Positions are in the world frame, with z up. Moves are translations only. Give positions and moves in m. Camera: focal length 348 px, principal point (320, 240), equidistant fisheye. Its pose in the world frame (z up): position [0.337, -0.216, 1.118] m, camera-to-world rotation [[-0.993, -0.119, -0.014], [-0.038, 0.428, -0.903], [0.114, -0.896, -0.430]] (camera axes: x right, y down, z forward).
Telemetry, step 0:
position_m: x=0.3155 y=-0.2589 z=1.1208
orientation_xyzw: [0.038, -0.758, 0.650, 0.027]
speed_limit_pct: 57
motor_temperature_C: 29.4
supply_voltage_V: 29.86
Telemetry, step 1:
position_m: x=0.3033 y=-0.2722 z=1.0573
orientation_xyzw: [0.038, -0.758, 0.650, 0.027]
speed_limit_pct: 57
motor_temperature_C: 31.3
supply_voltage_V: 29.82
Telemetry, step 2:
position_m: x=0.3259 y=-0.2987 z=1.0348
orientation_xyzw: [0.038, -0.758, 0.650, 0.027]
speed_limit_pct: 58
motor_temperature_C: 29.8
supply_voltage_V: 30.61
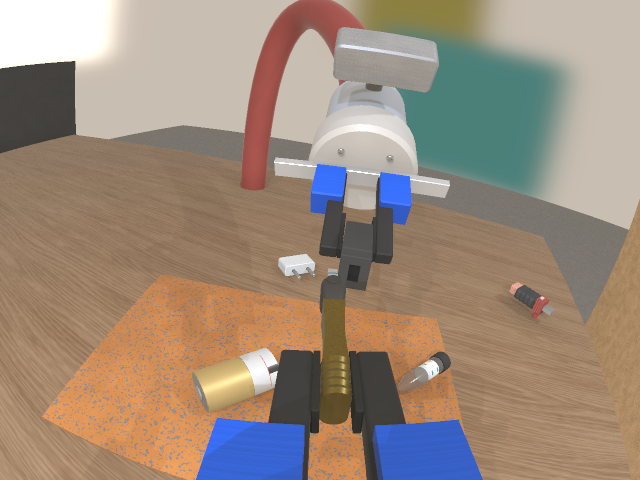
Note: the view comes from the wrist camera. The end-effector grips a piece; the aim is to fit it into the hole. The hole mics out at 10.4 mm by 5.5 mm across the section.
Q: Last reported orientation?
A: [0.038, -0.758, 0.650, 0.027]
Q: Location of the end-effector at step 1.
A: x=0.3033 y=-0.2722 z=1.0573
